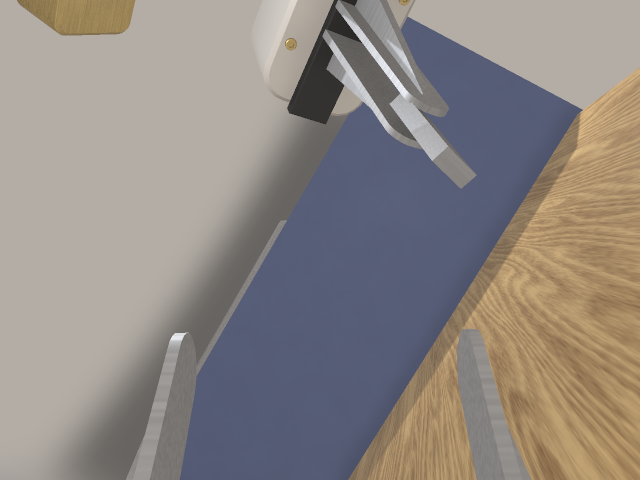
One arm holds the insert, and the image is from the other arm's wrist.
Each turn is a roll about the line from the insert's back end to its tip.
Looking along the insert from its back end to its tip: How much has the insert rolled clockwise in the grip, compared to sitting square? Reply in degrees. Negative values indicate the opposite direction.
-22
